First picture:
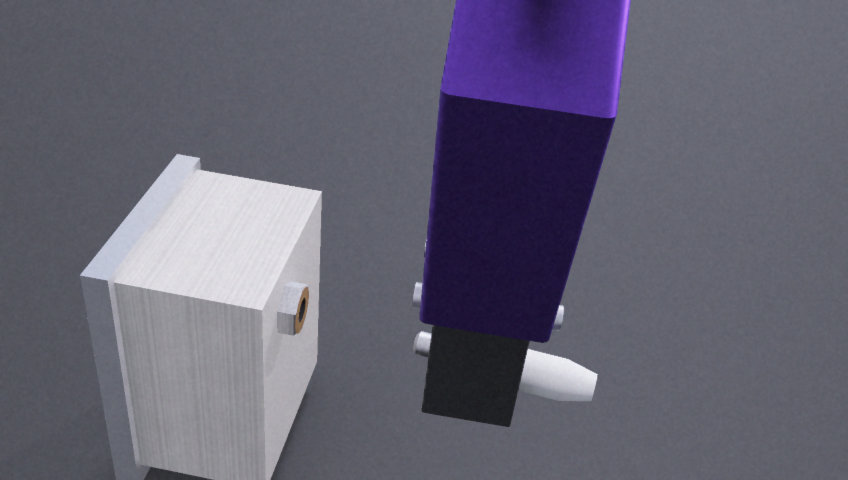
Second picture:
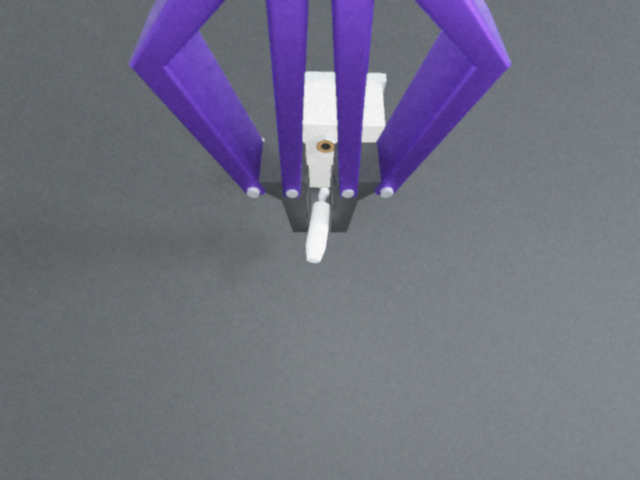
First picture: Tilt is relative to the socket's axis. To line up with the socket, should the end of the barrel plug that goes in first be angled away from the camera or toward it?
toward
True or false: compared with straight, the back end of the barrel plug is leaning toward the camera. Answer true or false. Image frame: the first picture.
true
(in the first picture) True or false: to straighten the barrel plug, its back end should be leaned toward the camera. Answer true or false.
false
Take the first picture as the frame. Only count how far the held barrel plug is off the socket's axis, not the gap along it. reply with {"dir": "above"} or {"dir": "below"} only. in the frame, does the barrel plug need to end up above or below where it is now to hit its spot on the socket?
{"dir": "above"}
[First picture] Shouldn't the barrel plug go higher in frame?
Yes
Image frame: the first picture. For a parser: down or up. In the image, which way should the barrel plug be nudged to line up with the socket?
up
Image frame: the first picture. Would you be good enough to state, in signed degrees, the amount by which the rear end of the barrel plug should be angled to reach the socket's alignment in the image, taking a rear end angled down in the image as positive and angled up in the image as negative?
-4°
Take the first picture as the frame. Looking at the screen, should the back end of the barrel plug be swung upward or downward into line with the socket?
upward
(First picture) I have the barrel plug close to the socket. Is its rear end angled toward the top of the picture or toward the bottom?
Bottom
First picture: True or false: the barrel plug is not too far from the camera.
False
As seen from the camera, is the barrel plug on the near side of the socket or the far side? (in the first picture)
far
